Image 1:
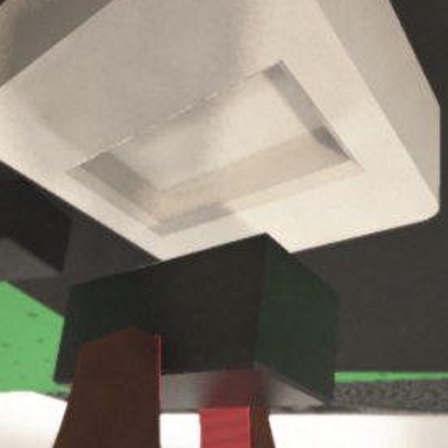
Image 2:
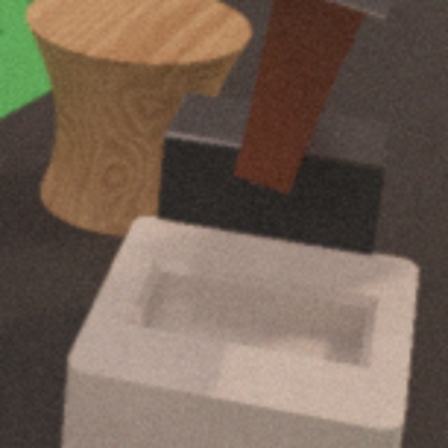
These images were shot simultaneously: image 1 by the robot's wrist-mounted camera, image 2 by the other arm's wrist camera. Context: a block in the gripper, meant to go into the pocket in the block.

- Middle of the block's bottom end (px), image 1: (196, 287)
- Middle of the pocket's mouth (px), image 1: (205, 171)
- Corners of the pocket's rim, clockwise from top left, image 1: (76, 173), (276, 74), (350, 169), (161, 231)
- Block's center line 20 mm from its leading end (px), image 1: (183, 393)
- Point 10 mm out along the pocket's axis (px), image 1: (199, 218)
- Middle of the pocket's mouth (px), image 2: (256, 310)
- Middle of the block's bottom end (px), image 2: (270, 214)
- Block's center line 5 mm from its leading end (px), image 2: (272, 193)
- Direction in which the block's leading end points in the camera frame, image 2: [-0.07, 0.93, 0.35]
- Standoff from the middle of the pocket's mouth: 24 mm
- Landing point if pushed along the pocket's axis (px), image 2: (258, 313)
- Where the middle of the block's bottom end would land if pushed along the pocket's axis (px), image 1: (211, 173)
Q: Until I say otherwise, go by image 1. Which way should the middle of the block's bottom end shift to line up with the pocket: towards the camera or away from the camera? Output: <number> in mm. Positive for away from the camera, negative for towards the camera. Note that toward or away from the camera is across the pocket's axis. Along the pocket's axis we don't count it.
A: 0
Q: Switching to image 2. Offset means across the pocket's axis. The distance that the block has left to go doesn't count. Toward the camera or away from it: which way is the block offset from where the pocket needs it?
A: Toward
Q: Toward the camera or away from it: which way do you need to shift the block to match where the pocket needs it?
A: Away
